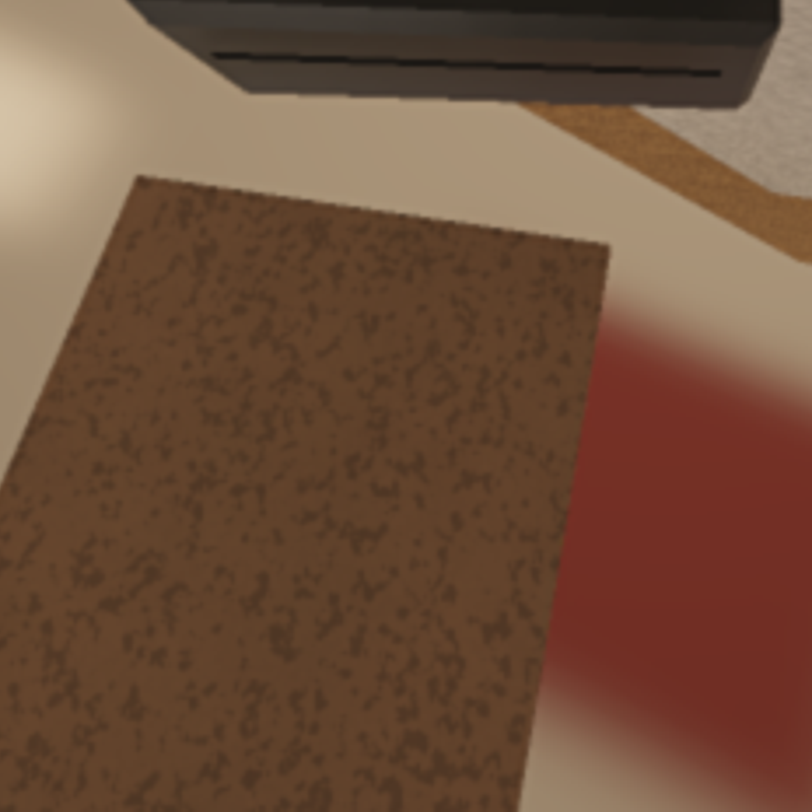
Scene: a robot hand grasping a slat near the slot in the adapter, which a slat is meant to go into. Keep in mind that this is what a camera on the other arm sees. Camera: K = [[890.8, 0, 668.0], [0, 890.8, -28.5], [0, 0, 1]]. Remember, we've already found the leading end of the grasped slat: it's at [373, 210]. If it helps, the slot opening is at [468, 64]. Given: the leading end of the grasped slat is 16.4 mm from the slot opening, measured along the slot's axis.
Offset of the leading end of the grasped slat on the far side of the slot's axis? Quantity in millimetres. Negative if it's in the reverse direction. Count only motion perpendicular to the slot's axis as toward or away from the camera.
15

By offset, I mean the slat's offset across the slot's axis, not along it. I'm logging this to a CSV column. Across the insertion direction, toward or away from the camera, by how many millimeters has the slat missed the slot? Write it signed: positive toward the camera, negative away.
-15

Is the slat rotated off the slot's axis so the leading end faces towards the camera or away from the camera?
away

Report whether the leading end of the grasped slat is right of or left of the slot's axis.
left

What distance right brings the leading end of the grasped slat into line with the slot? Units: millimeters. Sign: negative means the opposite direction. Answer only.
9
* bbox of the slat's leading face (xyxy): [141, 174, 606, 246]
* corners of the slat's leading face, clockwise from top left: [141, 174], [606, 243], [606, 246], [149, 179]
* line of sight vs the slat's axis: 79°
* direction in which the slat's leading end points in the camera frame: [0.14, -0.86, 0.49]
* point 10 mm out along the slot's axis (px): [458, 143]
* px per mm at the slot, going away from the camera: 2.4
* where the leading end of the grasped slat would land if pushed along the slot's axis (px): [392, 88]
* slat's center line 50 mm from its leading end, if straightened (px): [298, 687]
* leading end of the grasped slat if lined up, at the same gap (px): [451, 197]
